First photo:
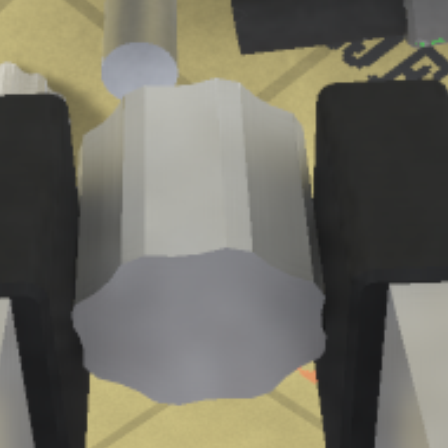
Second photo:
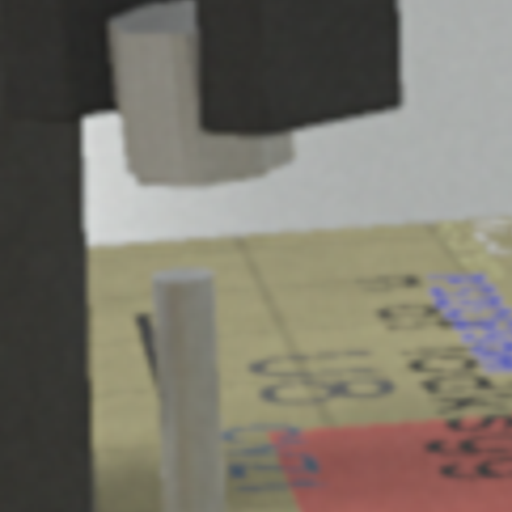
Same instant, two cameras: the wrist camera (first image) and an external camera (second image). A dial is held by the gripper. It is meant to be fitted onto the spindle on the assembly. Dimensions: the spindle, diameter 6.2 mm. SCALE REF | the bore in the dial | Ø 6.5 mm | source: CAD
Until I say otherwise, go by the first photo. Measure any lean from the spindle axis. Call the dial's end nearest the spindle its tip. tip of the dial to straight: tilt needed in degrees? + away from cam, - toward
+6°

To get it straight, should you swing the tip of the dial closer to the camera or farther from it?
farther

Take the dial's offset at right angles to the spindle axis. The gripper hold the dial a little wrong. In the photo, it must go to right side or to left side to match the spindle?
Left side

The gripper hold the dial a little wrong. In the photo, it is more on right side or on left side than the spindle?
Right side
